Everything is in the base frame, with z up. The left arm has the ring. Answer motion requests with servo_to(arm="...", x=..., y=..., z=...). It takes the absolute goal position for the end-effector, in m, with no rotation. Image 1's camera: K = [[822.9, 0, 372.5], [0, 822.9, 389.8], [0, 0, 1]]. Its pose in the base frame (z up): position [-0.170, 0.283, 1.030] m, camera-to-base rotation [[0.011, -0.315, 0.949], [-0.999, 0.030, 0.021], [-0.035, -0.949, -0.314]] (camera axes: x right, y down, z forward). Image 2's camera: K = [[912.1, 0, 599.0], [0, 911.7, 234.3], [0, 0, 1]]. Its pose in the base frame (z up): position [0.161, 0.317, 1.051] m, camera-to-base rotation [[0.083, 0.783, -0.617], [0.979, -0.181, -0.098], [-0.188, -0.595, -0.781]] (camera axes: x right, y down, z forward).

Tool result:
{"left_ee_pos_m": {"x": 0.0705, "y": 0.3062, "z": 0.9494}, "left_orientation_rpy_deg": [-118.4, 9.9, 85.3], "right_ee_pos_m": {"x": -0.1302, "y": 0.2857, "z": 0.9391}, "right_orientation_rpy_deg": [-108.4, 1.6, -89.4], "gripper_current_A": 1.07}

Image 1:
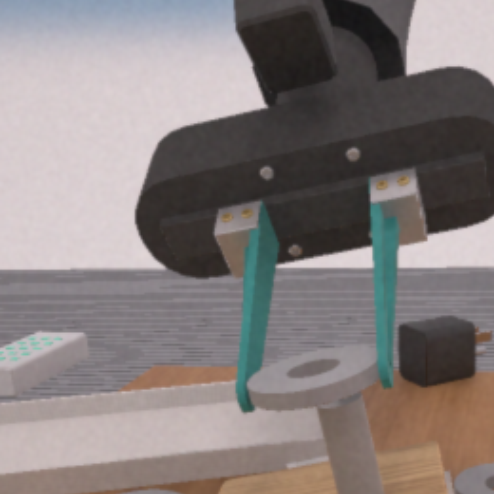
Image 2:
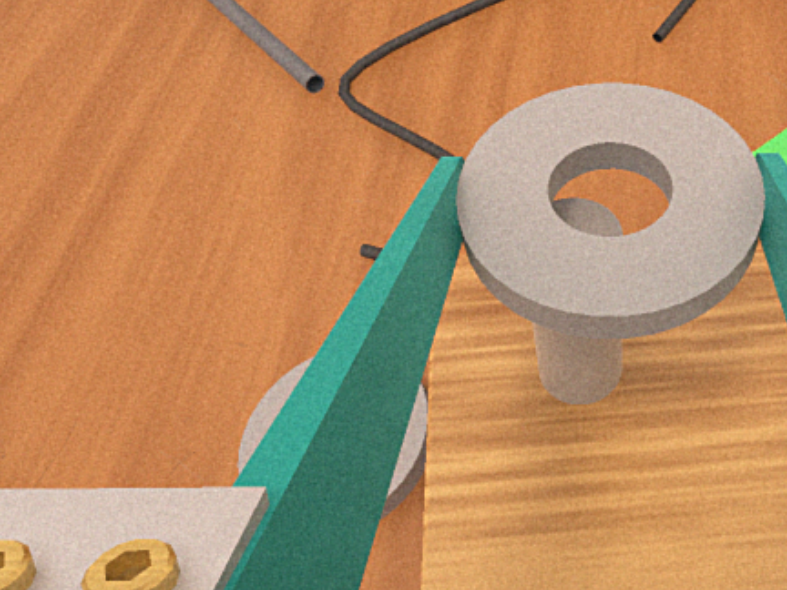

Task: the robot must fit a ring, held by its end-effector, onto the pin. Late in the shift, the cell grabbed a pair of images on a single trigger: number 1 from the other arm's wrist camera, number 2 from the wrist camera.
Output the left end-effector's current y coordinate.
0.3062
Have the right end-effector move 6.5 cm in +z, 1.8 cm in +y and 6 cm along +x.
servo_to(arm="right", x=-0.0702, y=0.3037, z=1.0041)
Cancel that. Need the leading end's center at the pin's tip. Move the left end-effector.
servo_to(arm="left", x=0.0697, y=0.2996, z=0.9448)
